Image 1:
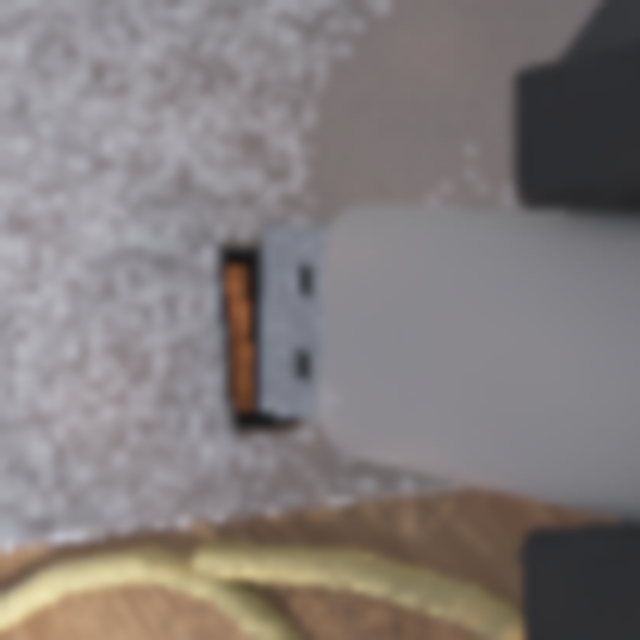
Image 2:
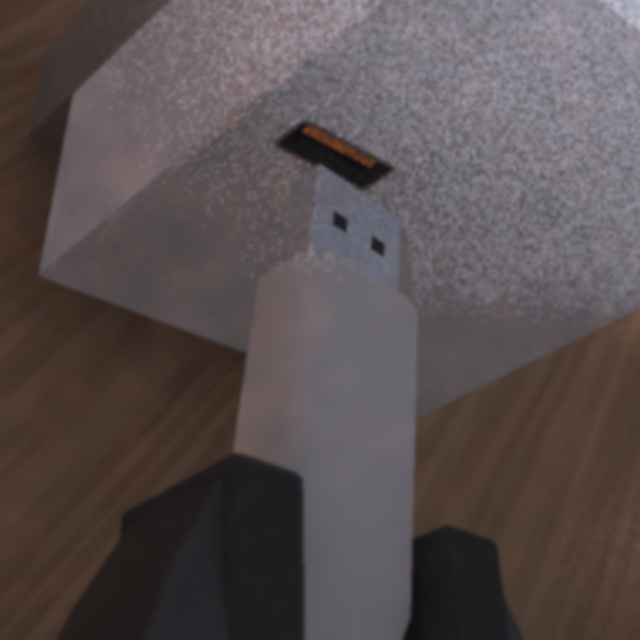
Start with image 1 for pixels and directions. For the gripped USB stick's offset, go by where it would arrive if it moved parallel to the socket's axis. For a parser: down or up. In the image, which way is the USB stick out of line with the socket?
up
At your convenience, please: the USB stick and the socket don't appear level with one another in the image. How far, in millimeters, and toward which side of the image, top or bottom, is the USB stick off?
Toward the top, 1.2 mm
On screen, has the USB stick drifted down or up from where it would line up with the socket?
Up
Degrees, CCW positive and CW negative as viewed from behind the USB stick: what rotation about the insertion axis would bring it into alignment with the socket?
3°
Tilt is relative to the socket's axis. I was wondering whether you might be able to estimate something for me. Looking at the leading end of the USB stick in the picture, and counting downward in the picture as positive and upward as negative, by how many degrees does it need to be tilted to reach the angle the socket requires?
+6°
